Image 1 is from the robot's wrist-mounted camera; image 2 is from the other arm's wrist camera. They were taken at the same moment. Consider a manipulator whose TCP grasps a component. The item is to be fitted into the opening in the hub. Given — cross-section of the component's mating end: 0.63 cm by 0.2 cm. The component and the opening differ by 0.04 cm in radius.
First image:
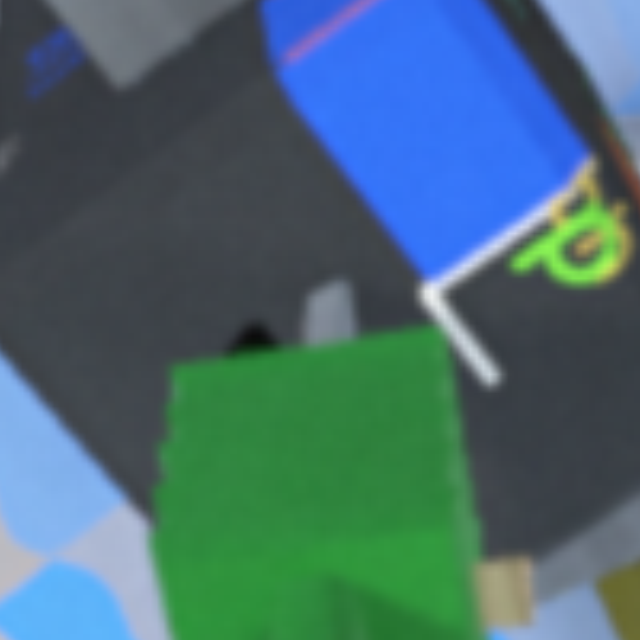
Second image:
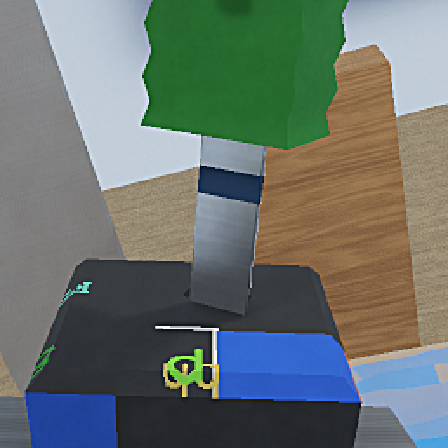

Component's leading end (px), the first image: [336, 343]
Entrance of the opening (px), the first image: [278, 388]
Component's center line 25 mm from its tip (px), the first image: [333, 592]
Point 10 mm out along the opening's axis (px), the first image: [291, 480]
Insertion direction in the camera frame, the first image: [-0.09, -0.53, 0.84]
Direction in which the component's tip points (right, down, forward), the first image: [-0.01, -0.53, 0.85]
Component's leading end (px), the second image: [220, 304]
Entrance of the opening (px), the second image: [217, 292]
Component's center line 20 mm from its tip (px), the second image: [243, 84]
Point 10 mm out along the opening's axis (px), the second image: [221, 195]
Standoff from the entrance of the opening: 0.3 mm
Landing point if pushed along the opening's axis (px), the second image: [220, 307]
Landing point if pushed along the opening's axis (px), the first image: [335, 341]
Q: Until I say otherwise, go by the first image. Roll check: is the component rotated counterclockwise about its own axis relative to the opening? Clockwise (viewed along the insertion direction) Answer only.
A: No
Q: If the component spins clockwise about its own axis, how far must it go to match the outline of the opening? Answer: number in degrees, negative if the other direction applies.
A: -26
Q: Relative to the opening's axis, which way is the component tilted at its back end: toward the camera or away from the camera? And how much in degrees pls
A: Toward, 1 degree
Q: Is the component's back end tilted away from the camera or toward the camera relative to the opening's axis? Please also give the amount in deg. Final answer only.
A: Toward, 1 degree
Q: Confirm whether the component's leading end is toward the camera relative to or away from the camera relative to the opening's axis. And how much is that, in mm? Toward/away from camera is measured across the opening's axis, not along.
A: Toward, 1.9 mm
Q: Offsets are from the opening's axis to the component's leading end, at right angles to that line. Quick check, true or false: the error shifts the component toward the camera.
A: True
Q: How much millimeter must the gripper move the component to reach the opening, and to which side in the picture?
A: 3.0 mm to the left
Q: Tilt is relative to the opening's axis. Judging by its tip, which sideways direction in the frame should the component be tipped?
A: Left
